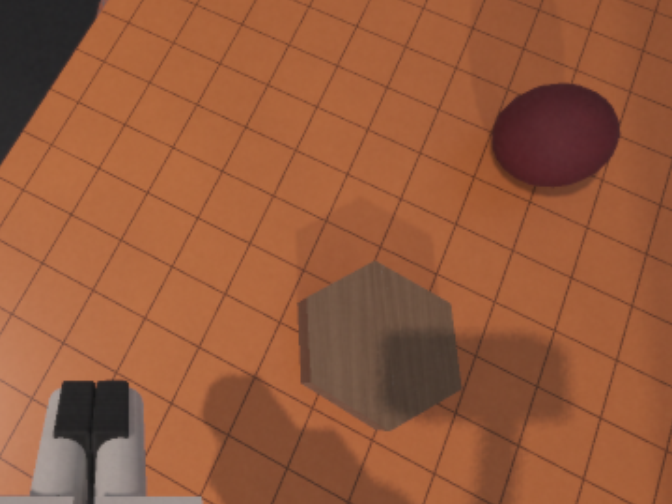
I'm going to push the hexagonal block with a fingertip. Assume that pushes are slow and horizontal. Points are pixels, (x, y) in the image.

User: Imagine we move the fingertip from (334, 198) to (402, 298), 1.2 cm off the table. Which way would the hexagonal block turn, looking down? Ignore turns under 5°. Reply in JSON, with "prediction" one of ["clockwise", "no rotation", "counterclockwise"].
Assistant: {"prediction": "clockwise"}
